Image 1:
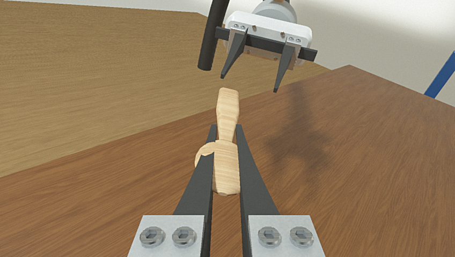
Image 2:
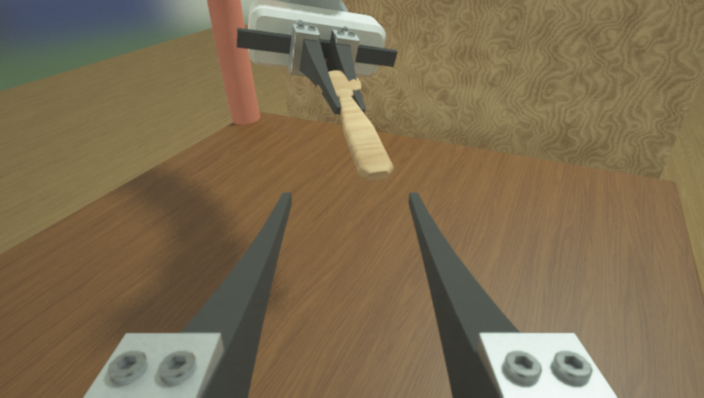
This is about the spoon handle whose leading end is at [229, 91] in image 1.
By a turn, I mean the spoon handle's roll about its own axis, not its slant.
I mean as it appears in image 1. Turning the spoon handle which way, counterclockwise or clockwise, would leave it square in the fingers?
Counterclockwise
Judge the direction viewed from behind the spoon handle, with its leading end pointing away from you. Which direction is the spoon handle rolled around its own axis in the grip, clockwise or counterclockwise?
Clockwise
